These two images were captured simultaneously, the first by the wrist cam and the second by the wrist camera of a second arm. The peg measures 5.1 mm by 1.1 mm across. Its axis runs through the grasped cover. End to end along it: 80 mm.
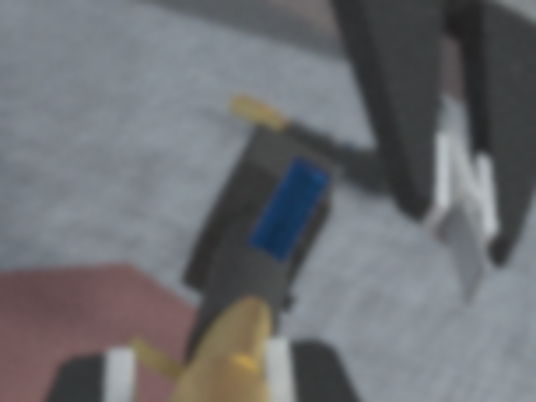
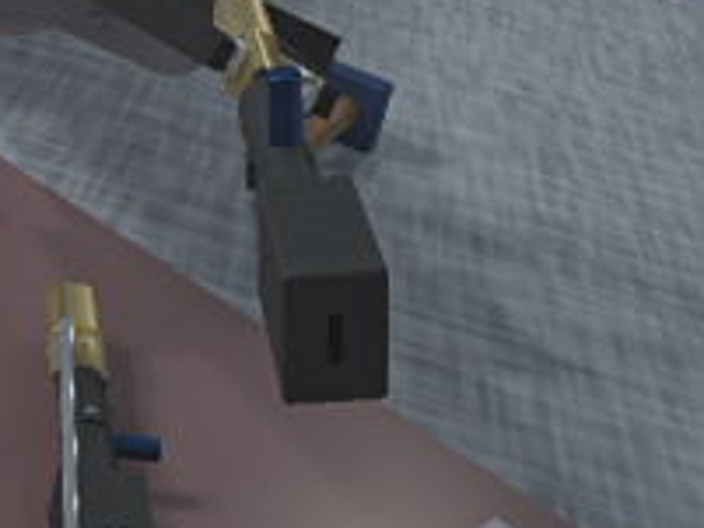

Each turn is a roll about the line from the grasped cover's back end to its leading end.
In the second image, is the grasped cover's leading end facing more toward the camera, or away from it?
toward

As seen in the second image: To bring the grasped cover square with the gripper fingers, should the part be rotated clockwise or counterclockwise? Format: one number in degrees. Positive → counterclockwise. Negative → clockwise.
-31

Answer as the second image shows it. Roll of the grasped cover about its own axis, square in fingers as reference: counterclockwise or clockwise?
counterclockwise

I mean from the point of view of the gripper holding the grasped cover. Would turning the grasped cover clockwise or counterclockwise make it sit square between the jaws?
counterclockwise

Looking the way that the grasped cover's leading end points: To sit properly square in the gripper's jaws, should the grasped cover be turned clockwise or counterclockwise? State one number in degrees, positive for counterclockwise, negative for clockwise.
31
